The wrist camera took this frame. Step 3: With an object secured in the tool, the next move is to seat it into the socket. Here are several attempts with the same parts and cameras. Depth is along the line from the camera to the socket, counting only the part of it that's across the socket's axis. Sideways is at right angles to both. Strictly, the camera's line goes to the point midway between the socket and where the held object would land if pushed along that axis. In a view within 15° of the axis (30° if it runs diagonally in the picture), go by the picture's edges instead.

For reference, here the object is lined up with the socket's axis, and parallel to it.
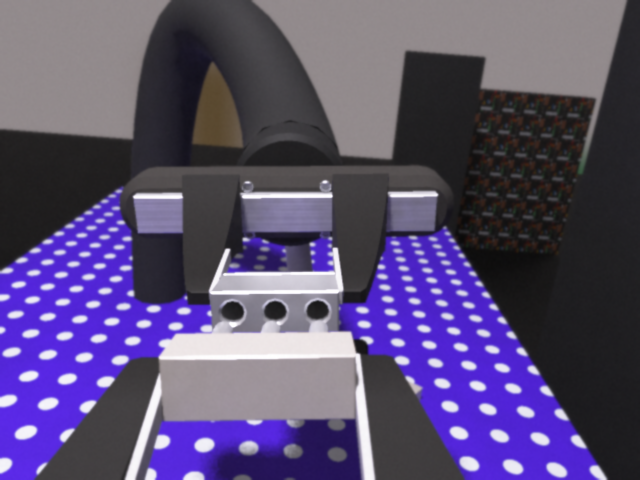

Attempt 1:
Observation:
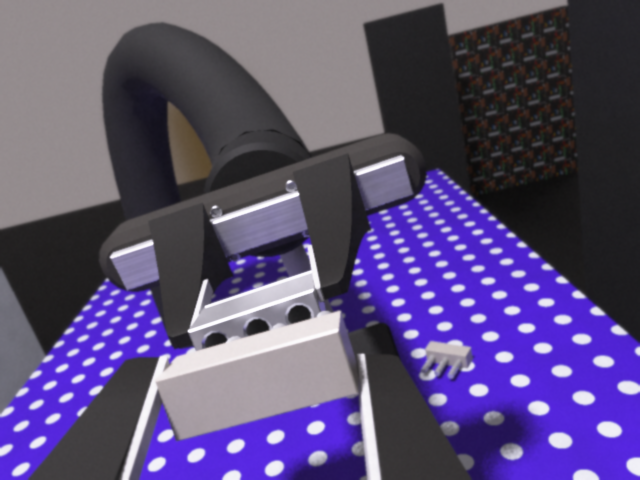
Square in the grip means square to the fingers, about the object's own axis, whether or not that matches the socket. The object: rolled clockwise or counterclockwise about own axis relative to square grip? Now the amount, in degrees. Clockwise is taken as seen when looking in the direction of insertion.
Counterclockwise, 17°
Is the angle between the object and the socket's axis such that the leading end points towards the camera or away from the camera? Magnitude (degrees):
Away, 1°
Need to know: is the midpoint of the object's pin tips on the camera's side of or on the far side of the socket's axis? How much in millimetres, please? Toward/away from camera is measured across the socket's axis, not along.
Camera's side, 4.2 mm
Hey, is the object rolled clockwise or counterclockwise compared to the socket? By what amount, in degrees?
Clockwise, 1°
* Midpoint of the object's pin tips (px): (280, 332)
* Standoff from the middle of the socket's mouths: 9.4 mm

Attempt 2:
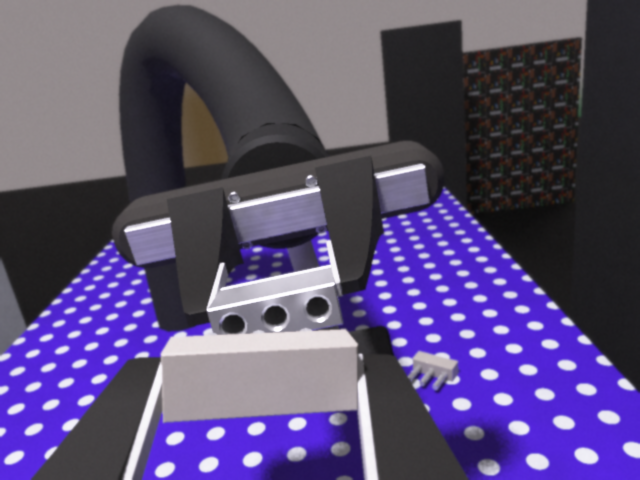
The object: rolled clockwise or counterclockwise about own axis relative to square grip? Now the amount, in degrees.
0°
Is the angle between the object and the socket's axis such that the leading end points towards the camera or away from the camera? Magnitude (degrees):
Away, 7°
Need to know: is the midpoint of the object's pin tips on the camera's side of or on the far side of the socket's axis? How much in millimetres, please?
Far side, 2.5 mm
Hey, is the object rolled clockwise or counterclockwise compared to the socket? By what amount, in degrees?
Clockwise, 12°
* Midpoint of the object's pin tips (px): (258, 339)
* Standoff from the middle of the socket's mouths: 12.6 mm

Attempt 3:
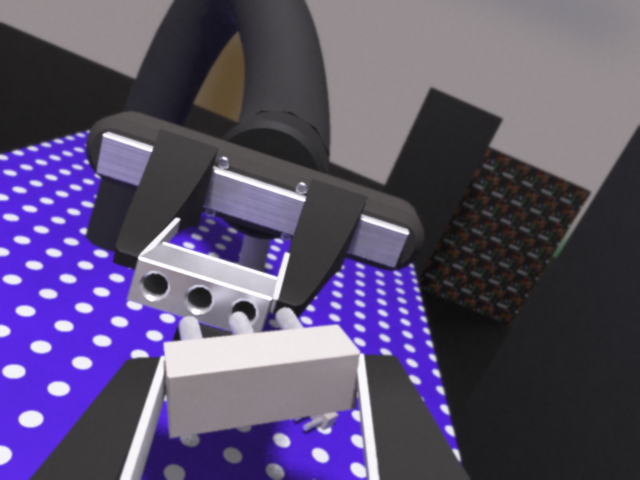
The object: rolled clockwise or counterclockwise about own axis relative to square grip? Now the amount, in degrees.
Clockwise, 3°
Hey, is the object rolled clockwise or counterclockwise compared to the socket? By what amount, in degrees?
Counterclockwise, 17°
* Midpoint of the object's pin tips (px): (238, 320)
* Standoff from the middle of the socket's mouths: 6.4 mm
